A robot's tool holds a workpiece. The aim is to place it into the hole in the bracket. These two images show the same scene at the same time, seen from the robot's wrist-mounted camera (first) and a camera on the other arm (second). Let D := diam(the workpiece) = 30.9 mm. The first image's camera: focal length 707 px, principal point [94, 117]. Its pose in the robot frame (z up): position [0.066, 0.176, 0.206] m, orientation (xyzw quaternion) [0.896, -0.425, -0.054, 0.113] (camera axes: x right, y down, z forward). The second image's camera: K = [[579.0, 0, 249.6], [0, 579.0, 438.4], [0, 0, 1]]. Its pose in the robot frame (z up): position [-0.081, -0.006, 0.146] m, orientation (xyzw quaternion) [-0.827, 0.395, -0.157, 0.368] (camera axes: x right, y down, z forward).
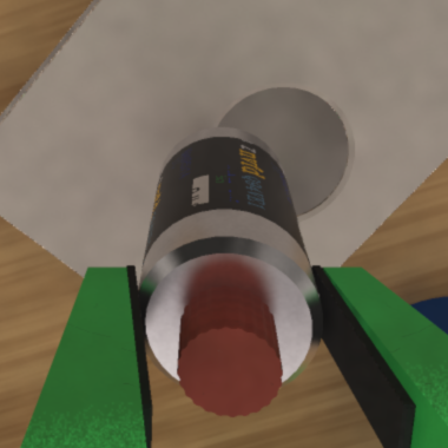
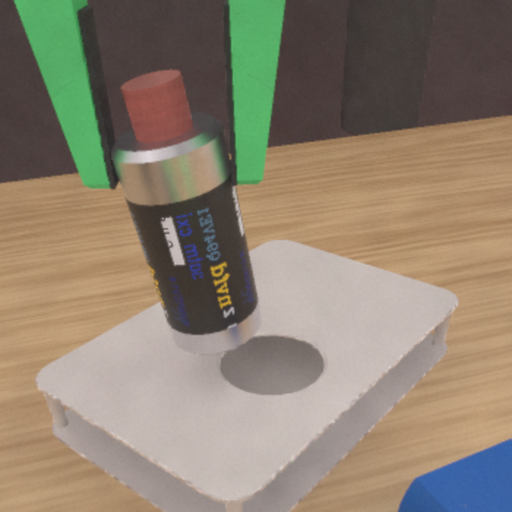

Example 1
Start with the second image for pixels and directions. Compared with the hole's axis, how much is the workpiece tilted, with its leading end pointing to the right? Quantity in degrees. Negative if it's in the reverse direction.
9
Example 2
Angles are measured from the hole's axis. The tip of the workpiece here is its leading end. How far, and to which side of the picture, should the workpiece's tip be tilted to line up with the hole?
9° to the left
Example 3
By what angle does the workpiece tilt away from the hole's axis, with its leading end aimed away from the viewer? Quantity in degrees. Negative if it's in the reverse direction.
2
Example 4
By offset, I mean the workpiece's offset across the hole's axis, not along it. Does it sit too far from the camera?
No.
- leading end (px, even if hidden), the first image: [221, 183]
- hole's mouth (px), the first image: [279, 156]
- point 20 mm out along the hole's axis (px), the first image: [300, 181]
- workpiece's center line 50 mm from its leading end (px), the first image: [225, 285]
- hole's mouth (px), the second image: [271, 360]
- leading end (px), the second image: [218, 330]
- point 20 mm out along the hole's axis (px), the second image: [271, 311]
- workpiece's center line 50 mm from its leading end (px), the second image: [178, 183]
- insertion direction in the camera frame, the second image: [0.03, 0.73, 0.68]
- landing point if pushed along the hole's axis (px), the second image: [221, 366]
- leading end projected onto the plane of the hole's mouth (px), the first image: [211, 165]
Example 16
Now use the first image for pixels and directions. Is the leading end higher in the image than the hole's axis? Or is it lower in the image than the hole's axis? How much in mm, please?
lower, 3 mm
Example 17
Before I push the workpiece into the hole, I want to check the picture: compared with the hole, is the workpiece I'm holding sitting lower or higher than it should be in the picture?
lower
